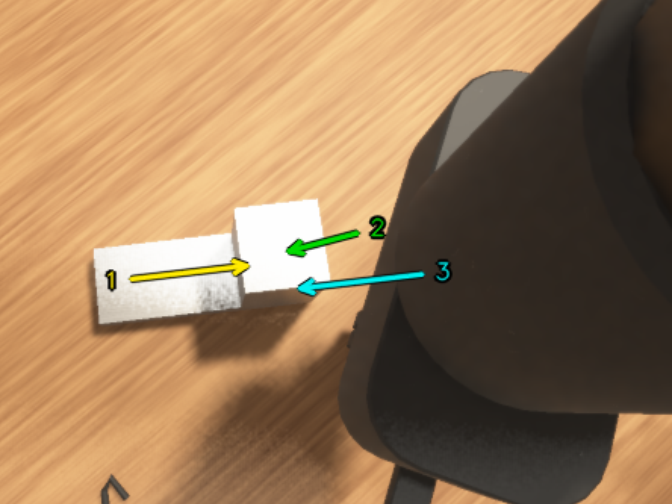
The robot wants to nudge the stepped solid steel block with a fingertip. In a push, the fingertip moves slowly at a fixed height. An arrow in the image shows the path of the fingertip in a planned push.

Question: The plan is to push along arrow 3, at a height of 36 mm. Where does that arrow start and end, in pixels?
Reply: From (421, 274) to (300, 288)

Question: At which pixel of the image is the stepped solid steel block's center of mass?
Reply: (244, 264)

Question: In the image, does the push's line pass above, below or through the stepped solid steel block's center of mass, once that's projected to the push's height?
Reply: Below it

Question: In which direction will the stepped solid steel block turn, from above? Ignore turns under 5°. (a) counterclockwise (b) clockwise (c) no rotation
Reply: b
